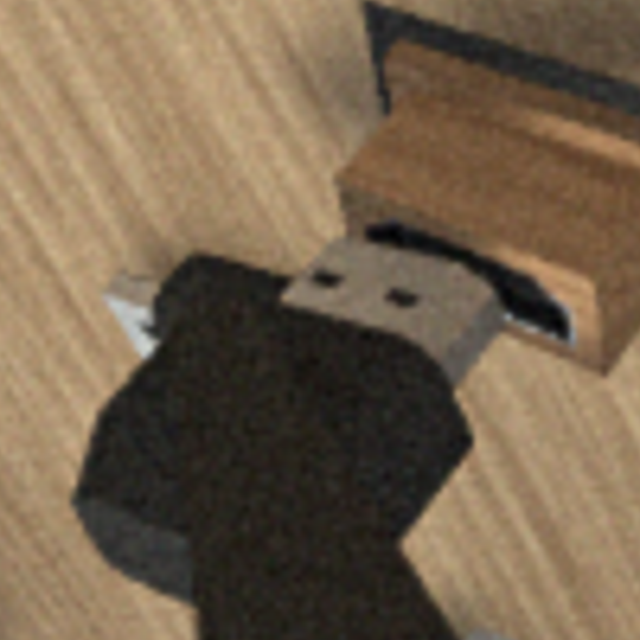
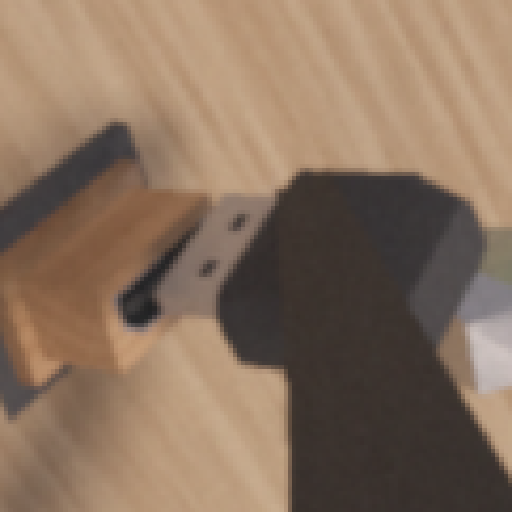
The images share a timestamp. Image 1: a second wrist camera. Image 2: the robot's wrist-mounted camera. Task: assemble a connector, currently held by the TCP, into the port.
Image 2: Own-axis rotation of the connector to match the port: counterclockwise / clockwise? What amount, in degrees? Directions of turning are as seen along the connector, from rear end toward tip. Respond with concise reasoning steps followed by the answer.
Across its tip, its midline runs from (160,310) to (230,208)
Matched to the port, that would run from (155,296) to (235,221)
So it's rolled about 14° counterclockwise
Answer: clockwise, 14°

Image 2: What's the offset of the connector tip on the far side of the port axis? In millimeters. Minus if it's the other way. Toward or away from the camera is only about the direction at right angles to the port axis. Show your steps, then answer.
Image 2: tip at (196,258), port at (167,280)
Image 1: tip at (409,271), port at (465,274)
Let g be the gap along the axis, d the offset away from image 2's camera, and s the offset downward in image 2
s ≈ -2.5 mm
In image 2 it looks 2.5 mm out along the axis: 0.79 g + 0.62 d + 0.01 s = 2.5
In image 1 it looks -2.9 mm across the axis (right is positive): -0.99 d + 0.12 s = -2.9
Solving: g = 1.1 mm, d = 2.6 mm
Answer: 2.6

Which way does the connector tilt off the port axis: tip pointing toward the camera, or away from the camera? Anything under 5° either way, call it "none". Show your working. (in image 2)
If it were straight, the connector would be seen about 53° from end-on
It's seen about 53° from end-on
Its rear end leans 53 - 53 = 0°
Answer: none
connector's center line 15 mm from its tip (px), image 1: (284,424)
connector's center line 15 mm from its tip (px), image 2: (327,270)
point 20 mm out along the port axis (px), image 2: (344,299)
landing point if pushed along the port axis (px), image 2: (186,257)
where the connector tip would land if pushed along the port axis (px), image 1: (418,260)
